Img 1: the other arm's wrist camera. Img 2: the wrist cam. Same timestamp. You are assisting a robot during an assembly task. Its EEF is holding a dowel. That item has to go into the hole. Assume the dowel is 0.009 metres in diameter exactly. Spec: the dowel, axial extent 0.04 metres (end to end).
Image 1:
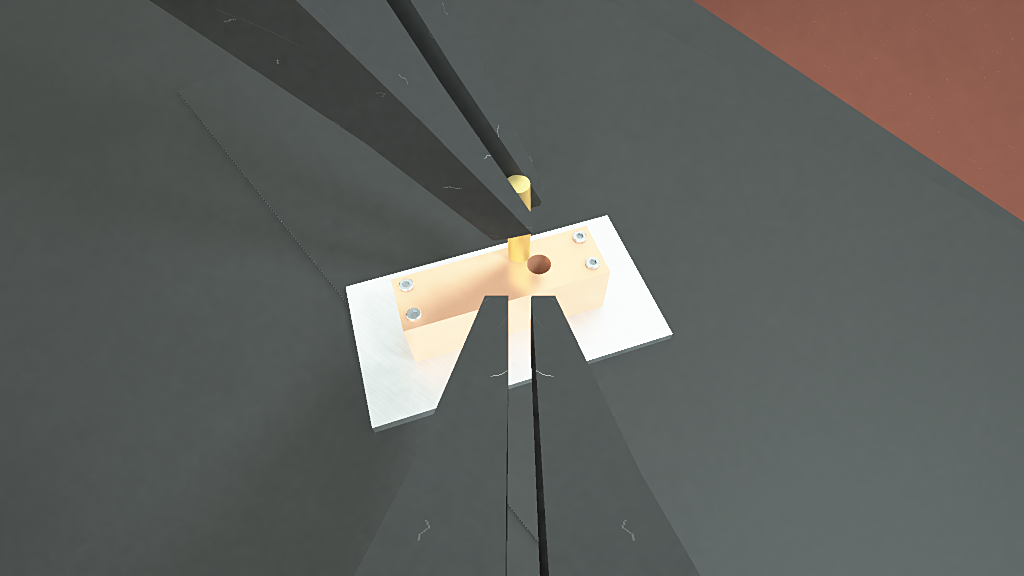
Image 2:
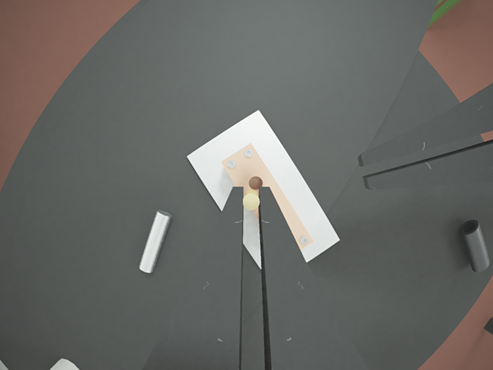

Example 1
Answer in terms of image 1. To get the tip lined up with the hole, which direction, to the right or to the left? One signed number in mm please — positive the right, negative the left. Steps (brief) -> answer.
Tip at (519, 253), hole at (538, 264)
Gap along the axis ≈ 0.2 mm
Pushed straight in, it lands at (519, 254)
Its miss has a component of 19.6 px to the left
Scale that way ≈ 2.45 px/mm
Offset = 19.6 / 2.45 = 8.0 mm
Answer: 8.0

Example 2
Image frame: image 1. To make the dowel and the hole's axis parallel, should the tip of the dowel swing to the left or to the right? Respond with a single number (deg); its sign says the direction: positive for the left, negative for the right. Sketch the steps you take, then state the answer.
Tip at (519, 253)
30 mm back along its center line: (518, 203)
If it were straight, that would be at (517, 204)
The difference has a component of 0.1 px to the right
At about 2.73 px/mm, that's 0.1 / 2.73 = 0.0 mm
Its rear end leans asin(0.0 / 30) = 0° that way
Answer: 0

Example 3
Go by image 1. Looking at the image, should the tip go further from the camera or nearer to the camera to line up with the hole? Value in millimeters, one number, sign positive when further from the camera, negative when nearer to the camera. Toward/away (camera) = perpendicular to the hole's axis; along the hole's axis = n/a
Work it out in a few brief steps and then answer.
Tip at (519, 253), hole at (538, 264)
Gap along the axis ≈ 0.2 mm
Pushed straight in, it lands at (519, 254)
Its miss has a component of 10.1 px further from the camera
Scale that way ≈ 1.98 px/mm
Offset = 10.1 / 1.98 = 5.1 mm
Answer: -5.1
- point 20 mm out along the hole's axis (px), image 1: (539, 233)
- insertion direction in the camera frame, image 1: [0.03, 0.55, 0.84]
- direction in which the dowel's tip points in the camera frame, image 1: [0.03, 0.56, 0.83]
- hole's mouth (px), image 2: (255, 183)
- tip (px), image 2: (251, 196)
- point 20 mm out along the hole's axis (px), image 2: (256, 183)
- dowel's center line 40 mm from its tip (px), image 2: (251, 201)
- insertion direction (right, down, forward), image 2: [0.00, -0.02, 1.00]
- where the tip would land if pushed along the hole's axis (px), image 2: (251, 196)
